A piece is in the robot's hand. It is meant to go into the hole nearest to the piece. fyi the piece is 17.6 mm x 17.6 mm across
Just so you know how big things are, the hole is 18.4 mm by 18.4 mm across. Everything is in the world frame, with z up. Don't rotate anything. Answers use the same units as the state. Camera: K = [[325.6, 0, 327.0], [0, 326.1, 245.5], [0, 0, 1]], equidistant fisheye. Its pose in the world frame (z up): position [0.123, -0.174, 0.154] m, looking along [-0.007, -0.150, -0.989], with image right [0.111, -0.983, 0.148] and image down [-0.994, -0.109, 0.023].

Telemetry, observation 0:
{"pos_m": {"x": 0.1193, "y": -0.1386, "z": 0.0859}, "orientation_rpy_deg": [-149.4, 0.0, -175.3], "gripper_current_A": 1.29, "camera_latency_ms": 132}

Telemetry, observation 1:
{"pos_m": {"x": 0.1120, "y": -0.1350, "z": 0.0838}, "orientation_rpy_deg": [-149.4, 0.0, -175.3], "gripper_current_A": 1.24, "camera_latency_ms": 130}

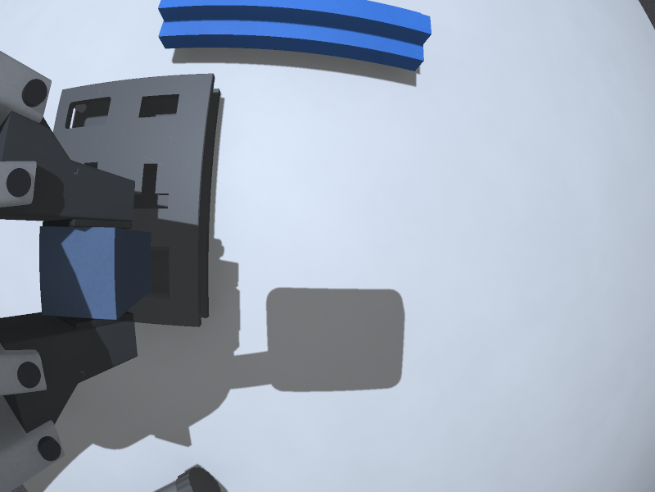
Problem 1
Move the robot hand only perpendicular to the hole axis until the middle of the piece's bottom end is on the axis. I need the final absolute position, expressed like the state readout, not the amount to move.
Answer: {"x": 0.1036, "y": -0.1259, "z": 0.0838}
